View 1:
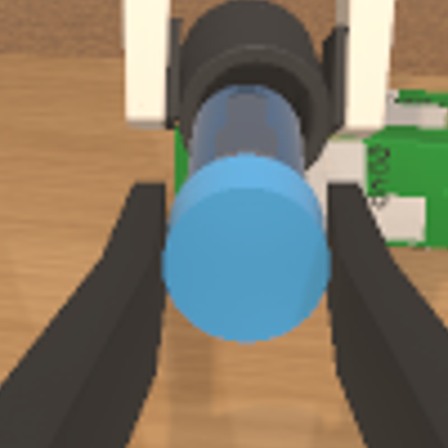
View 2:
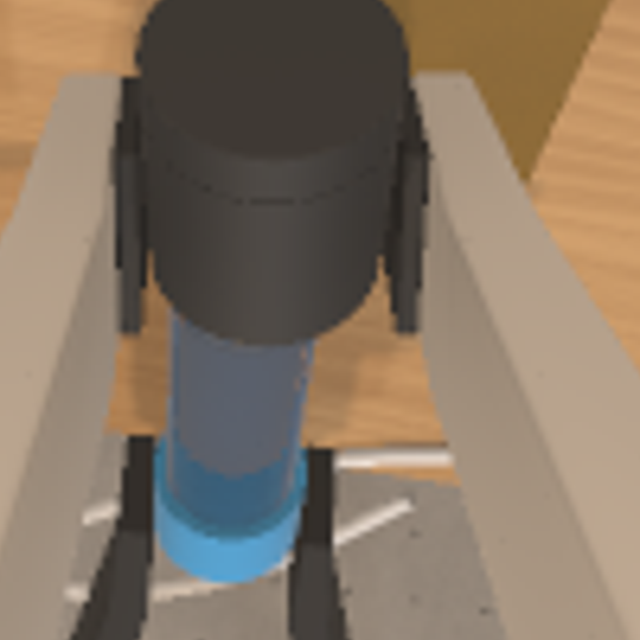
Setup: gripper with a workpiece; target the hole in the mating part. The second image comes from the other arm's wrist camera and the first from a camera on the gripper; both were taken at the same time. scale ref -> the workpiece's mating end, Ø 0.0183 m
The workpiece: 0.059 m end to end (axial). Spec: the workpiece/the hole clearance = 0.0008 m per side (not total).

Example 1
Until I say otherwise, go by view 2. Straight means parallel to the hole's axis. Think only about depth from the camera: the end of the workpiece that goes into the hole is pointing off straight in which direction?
Away from the camera

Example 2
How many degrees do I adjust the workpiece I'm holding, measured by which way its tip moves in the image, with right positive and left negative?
-2°

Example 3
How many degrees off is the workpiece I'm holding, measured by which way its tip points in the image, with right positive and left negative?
2°

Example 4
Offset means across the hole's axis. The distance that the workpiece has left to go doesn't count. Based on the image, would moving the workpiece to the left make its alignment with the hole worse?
Yes

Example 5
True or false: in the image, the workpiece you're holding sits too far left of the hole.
True

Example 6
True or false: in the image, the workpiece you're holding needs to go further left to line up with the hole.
False
